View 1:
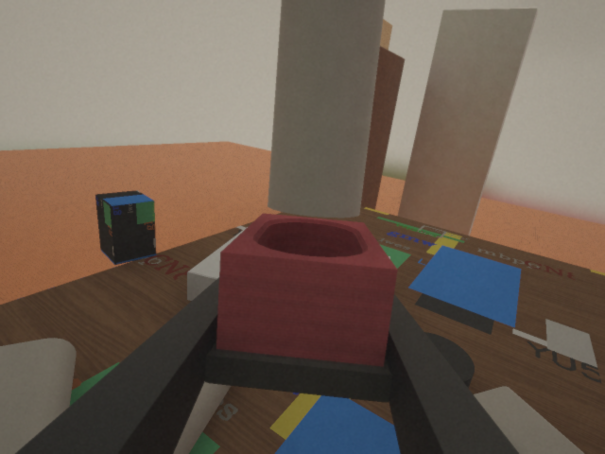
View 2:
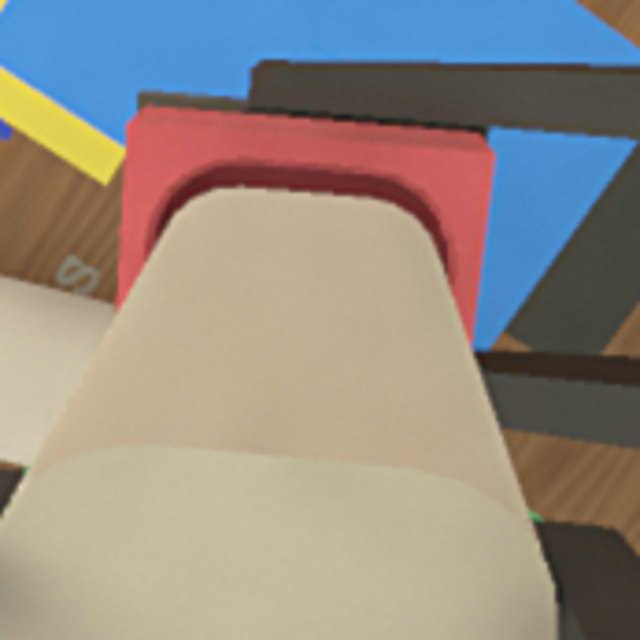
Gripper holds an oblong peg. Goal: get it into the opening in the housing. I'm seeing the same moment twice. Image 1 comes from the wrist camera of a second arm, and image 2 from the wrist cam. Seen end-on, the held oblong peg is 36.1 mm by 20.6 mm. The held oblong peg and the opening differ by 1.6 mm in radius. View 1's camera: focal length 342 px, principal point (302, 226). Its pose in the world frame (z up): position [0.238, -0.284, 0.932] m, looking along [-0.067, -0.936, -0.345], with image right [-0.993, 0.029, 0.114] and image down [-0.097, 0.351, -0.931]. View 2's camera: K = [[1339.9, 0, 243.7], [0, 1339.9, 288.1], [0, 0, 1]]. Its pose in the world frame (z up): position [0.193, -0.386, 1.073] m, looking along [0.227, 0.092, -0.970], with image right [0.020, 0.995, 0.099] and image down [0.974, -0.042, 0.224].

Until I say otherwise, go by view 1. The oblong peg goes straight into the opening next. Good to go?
Yes. It's lined up and straight, so guide it straight in.
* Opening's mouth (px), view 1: (311, 233)
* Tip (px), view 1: (314, 204)
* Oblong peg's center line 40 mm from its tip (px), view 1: (330, 27)
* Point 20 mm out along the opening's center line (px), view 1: (319, 151)
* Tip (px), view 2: (298, 272)
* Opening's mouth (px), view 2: (299, 259)
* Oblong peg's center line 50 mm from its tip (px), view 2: (285, 403)
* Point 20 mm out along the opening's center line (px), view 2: (295, 298)
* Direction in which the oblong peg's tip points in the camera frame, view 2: [0.06, -0.25, 0.97]
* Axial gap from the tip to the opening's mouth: 7.2 mm
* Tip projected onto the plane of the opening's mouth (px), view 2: (299, 259)
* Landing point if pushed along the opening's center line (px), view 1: (311, 233)
